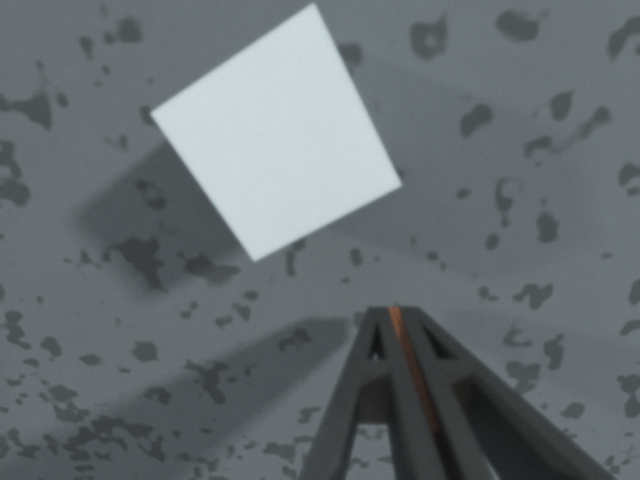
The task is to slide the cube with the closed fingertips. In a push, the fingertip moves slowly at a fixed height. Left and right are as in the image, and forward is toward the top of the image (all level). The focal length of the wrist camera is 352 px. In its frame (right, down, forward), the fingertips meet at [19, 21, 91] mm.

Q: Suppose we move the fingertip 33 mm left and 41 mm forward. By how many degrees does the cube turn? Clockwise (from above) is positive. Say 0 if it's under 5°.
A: 33
